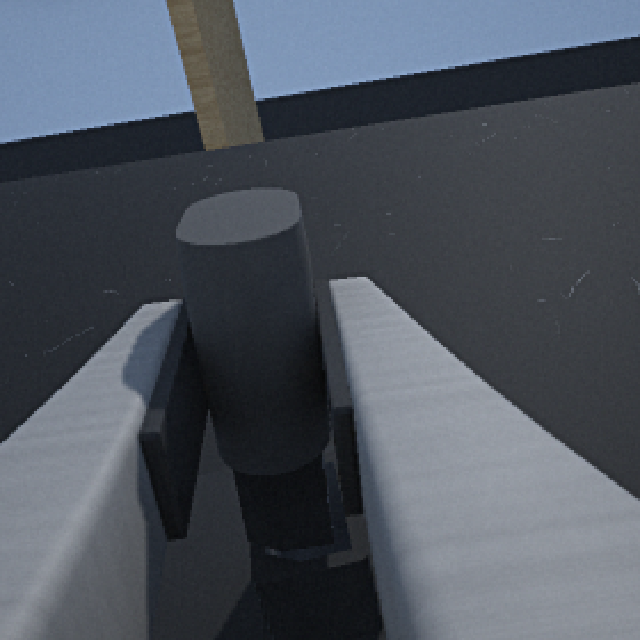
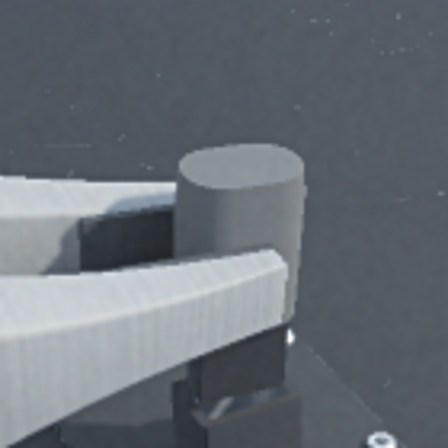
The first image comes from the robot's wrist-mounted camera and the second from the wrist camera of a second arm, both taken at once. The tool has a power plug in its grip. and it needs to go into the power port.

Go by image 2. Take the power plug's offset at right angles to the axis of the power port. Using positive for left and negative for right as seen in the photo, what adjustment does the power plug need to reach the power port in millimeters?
-1.0 mm

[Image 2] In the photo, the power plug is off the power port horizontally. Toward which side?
The left side

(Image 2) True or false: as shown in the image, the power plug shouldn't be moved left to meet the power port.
True

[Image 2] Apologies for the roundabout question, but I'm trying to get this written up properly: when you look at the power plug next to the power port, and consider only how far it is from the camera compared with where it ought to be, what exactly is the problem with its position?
It's too far from the camera

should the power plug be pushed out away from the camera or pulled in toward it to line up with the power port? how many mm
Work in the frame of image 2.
pulled in toward the camera, 1.6 mm

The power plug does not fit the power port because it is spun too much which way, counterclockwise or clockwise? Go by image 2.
clockwise

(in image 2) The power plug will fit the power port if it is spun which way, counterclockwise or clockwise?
counterclockwise

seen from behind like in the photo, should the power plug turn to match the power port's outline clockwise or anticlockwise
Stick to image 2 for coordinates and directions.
anticlockwise

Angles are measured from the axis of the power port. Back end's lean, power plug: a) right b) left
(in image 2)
a

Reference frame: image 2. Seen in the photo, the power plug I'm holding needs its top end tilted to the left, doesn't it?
Yes

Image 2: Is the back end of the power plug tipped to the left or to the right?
right

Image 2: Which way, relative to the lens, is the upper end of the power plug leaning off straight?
Toward the lens

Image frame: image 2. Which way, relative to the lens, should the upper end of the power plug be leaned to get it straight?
Away from the lens

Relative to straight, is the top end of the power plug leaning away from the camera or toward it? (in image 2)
It leans 2.6 degrees toward the camera.
